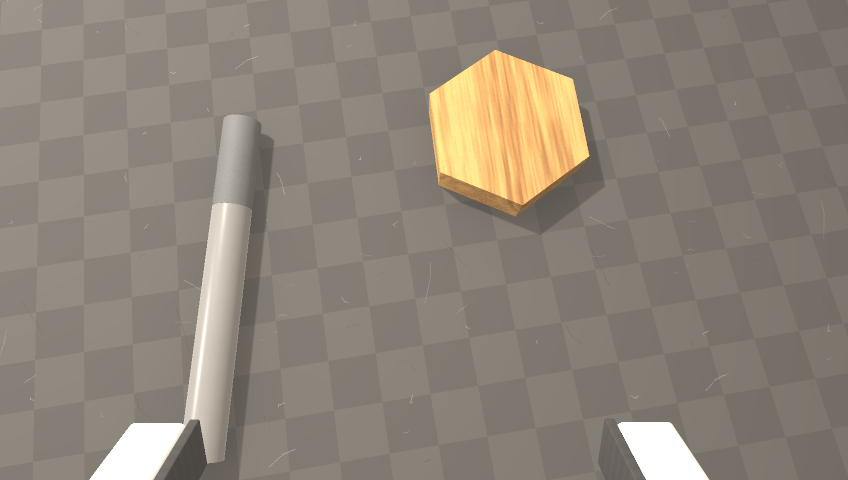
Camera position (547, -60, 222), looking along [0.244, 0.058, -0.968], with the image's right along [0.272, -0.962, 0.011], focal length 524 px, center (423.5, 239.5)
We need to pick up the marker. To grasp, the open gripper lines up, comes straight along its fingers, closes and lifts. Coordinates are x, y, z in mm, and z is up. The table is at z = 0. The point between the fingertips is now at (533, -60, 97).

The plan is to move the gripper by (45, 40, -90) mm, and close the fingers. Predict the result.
A finger hits the marker on the way in.
